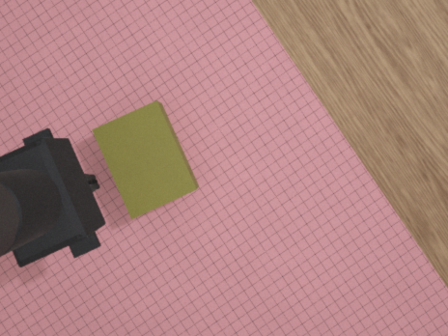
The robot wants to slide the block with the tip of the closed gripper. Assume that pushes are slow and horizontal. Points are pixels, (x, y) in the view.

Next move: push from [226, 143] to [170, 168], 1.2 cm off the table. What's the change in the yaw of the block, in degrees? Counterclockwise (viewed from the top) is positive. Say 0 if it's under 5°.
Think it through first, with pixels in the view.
In the view, it goes mostly left.
The center of mass is at [147, 158].
The push's line passes below the center of mass.
Pushing left, below the center of mass, turns it clockwise.
Answer: -12
